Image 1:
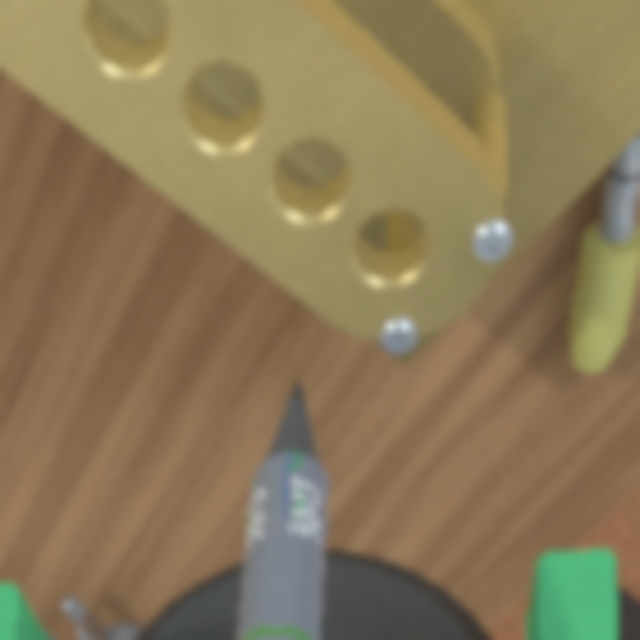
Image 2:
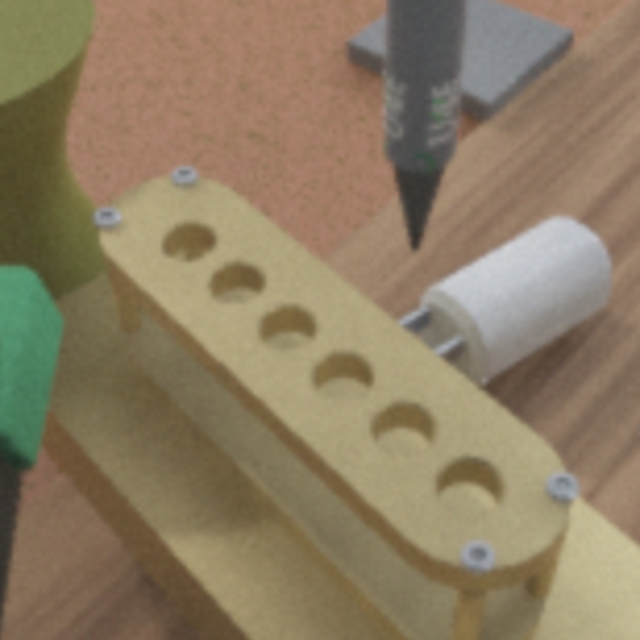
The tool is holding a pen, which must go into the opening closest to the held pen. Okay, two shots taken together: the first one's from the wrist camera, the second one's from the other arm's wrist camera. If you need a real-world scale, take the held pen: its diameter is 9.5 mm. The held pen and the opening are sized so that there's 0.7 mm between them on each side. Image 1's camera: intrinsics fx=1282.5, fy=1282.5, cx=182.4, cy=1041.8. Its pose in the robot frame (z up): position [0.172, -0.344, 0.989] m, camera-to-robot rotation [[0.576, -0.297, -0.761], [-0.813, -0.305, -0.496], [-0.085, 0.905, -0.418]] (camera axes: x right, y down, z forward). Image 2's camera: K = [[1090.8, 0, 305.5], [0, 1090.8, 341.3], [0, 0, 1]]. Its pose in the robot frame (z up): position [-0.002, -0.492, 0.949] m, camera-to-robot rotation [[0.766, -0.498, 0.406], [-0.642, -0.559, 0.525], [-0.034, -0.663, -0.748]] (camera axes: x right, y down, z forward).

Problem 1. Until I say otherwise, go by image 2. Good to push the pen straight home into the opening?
Yes. It's lined up and straight, so push it straight in.
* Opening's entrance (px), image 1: (310, 181)
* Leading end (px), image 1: (298, 384)
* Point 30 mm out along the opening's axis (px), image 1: (300, 321)
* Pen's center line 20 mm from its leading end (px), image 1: (289, 496)
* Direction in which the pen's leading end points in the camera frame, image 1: [0.09, -0.90, 0.42]
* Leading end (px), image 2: (414, 249)
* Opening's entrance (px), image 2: (403, 427)
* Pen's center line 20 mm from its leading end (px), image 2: (420, 136)
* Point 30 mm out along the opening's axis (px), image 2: (410, 307)
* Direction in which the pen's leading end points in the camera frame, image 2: [0.04, 0.66, 0.75]
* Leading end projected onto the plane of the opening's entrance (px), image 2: (404, 428)
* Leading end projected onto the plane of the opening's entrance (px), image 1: (311, 182)
